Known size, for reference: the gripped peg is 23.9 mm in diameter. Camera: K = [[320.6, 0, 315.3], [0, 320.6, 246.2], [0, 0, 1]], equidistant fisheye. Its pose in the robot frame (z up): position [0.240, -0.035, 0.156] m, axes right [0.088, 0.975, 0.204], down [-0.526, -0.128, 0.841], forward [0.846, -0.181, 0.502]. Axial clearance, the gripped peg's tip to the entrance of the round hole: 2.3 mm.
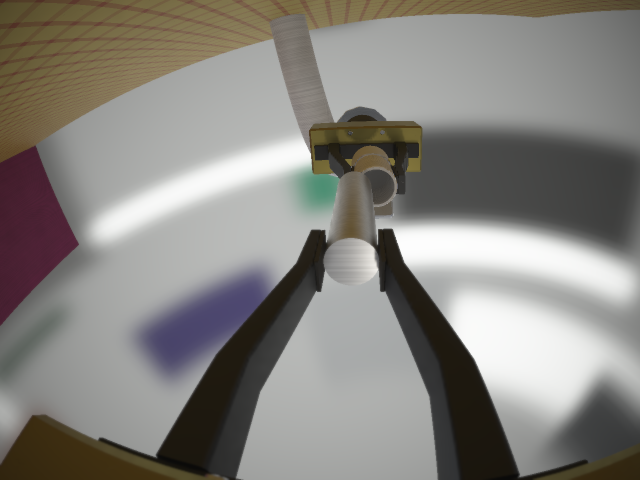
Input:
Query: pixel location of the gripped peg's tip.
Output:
[354, 187]
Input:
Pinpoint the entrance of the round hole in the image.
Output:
[376, 187]
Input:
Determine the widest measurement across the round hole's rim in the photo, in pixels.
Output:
37 px
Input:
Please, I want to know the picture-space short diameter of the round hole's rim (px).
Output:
35 px
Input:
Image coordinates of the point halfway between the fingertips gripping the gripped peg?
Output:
[352, 243]
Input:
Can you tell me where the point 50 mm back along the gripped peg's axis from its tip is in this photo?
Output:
[353, 216]
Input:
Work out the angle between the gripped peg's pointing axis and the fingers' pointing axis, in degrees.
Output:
0°
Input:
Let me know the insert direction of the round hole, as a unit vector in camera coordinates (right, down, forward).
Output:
[0.09, -0.50, 0.86]
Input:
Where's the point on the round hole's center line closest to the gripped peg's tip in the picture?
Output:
[376, 188]
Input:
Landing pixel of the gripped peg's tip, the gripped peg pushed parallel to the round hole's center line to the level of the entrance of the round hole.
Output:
[354, 186]
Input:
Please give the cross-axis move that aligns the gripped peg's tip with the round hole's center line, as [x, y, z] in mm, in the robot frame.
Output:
[-0.1, 15.2, 2.9]
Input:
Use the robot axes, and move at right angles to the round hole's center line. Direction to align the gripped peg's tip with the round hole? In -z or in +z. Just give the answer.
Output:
+z
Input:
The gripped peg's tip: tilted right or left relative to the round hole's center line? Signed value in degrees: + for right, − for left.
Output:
1
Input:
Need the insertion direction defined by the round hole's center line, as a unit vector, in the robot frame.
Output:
[1.00, 0.00, 0.03]
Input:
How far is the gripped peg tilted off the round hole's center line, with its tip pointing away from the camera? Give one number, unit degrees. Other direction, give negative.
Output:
1
